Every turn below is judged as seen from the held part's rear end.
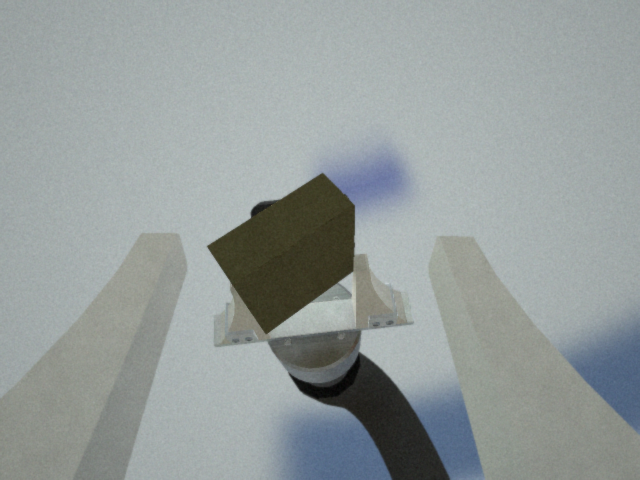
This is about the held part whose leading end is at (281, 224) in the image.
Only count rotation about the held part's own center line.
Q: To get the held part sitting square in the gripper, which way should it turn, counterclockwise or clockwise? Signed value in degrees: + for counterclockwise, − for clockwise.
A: 31
